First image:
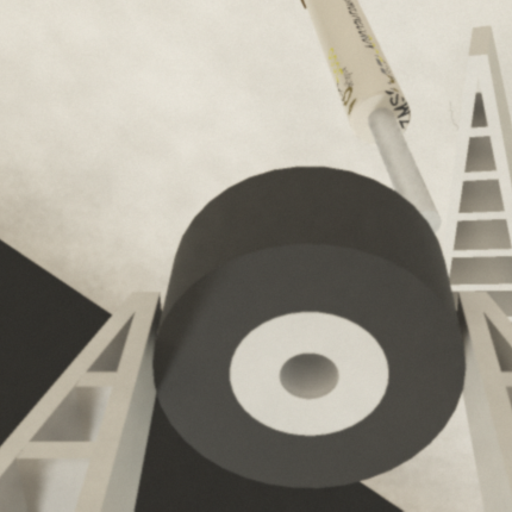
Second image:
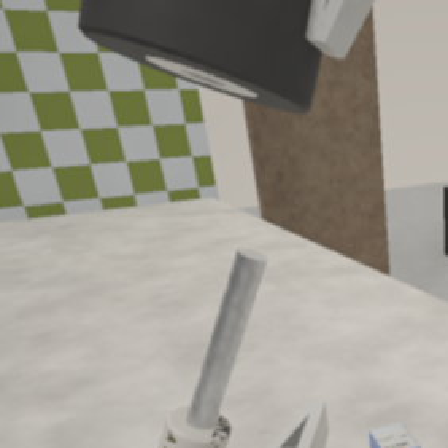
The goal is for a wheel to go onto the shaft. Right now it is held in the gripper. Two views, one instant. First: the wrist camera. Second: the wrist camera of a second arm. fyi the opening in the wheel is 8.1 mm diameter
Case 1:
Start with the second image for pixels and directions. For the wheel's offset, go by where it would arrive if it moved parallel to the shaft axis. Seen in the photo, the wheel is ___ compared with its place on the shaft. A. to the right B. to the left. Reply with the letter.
B
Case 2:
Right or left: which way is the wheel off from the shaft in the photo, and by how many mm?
Left, 17 mm
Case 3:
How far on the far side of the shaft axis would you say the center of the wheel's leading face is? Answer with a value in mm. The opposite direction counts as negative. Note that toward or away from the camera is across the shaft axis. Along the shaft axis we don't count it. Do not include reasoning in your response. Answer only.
21
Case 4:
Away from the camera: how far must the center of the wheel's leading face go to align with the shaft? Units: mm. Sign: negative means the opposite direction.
-21
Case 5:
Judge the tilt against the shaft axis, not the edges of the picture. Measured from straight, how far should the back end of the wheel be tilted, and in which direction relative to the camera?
8°, toward the camera
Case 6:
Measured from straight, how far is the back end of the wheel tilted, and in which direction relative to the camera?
8°, away from the camera
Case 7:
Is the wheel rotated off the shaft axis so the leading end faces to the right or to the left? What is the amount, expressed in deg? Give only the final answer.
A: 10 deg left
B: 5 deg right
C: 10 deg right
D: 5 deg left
B
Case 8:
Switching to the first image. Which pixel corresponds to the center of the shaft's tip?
[425, 224]
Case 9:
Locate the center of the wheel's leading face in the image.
[309, 284]
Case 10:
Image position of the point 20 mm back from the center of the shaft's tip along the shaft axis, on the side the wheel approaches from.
[455, 293]
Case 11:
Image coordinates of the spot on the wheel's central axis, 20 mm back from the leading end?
[309, 368]
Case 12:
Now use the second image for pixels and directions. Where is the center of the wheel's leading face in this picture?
[203, 78]
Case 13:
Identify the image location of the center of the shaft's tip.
[252, 254]
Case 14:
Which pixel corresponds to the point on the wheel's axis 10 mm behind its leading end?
[212, 23]
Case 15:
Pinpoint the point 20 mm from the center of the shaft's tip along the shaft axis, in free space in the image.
[284, 152]
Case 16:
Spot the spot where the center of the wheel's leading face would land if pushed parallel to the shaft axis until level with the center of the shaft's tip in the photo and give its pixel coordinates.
[173, 199]
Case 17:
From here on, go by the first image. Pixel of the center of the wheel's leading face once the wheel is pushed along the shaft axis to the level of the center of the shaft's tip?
[288, 195]
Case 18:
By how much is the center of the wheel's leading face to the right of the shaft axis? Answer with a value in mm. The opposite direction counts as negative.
-22
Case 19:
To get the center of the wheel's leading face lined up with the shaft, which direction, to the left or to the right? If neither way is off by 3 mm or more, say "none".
Right
